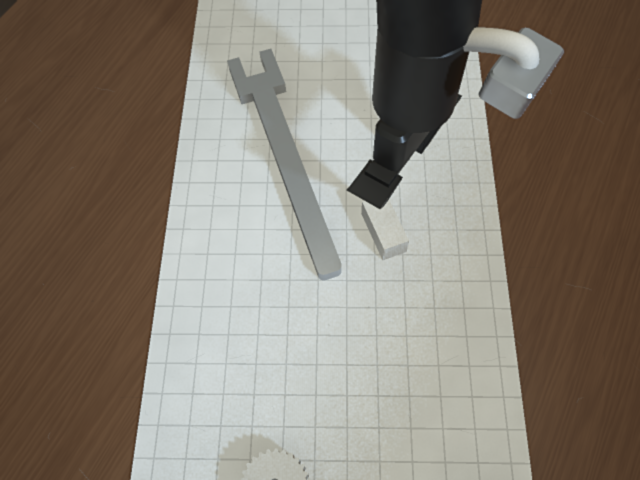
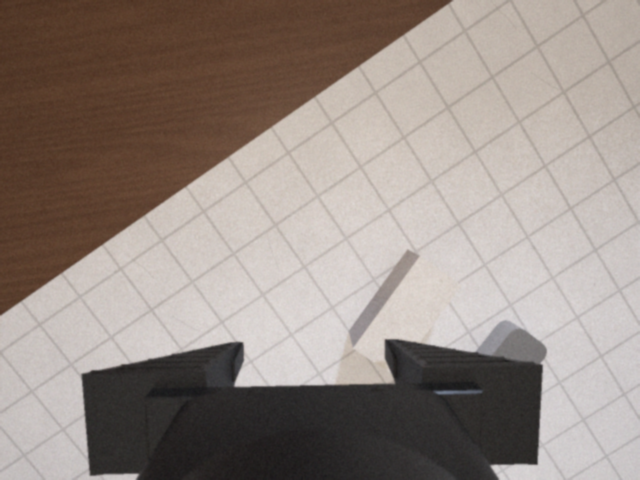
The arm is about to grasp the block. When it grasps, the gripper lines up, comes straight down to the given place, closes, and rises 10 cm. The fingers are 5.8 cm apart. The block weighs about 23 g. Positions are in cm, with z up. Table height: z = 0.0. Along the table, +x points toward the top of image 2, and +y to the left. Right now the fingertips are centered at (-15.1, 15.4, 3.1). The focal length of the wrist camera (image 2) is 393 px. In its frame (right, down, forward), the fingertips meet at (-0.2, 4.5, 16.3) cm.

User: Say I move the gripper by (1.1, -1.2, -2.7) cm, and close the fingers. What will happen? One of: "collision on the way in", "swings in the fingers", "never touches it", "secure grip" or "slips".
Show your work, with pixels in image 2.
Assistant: Open fingertips: (279, 306) and (400, 304)
Their height above the table: 0.4 cm
Way in: a finger hits the block at (409, 324).
Answer: collision on the way in

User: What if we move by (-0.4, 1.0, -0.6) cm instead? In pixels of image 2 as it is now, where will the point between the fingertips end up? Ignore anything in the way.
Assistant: (291, 353)

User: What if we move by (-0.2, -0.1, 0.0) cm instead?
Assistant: (315, 355)

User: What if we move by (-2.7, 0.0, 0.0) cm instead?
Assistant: (314, 412)

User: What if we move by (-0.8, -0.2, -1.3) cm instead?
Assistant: (319, 355)
